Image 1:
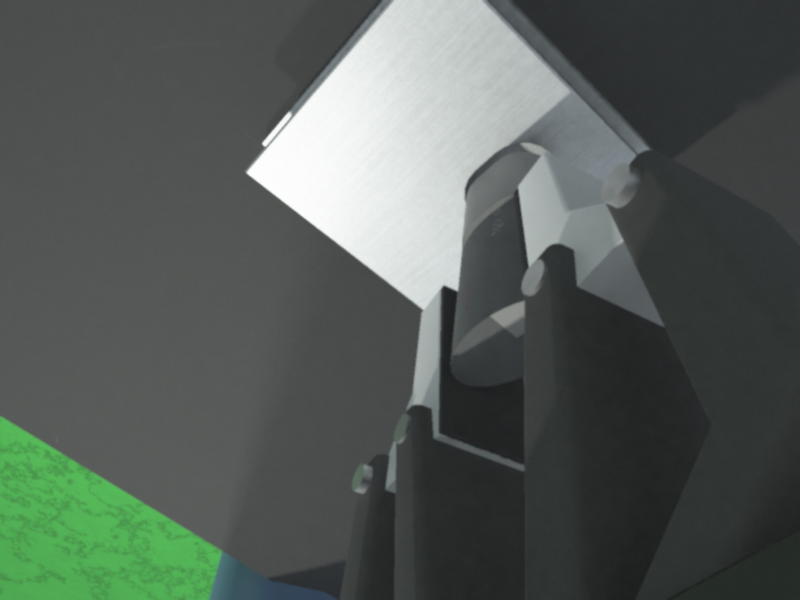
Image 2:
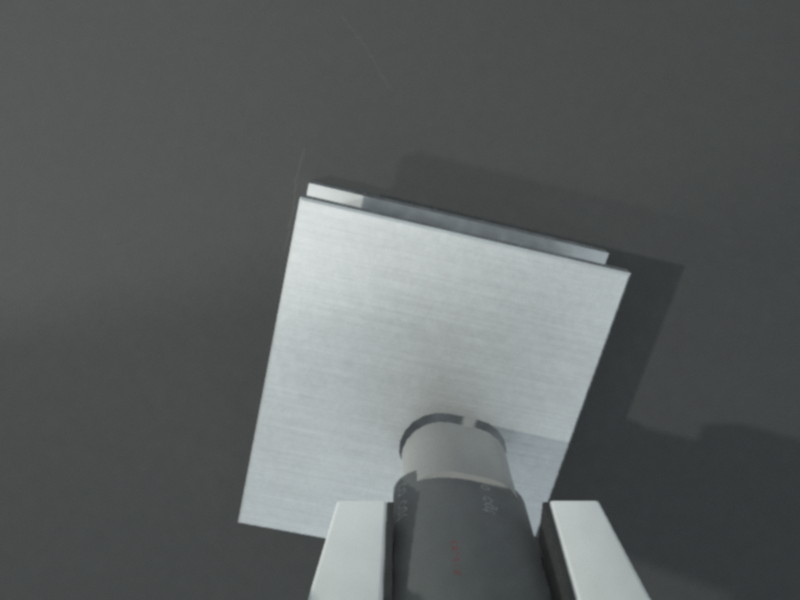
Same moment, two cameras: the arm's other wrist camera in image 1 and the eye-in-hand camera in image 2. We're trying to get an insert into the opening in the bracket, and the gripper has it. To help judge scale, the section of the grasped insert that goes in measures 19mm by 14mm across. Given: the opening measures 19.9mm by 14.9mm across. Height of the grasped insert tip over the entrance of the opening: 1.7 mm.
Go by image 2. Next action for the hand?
It's lined up and straight, so push it straight in.
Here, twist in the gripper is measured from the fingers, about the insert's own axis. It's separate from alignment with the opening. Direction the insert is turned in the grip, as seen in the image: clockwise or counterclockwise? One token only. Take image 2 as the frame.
clockwise
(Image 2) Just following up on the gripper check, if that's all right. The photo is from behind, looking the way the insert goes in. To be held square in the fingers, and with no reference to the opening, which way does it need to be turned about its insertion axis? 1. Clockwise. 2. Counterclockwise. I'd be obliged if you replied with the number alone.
2
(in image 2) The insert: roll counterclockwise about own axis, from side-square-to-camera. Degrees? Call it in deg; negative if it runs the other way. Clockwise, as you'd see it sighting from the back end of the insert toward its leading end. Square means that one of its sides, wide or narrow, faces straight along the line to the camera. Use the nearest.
-21.8
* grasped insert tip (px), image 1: (512, 191)
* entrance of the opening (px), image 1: (511, 186)
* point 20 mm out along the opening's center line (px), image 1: (511, 243)
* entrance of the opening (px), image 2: (452, 451)
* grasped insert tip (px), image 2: (453, 457)
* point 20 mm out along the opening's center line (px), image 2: (463, 520)
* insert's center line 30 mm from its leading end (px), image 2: (470, 573)
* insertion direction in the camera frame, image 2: [-0.02, -0.33, 0.94]
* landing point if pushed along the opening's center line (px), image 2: (452, 452)
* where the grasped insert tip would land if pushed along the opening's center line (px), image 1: (512, 186)
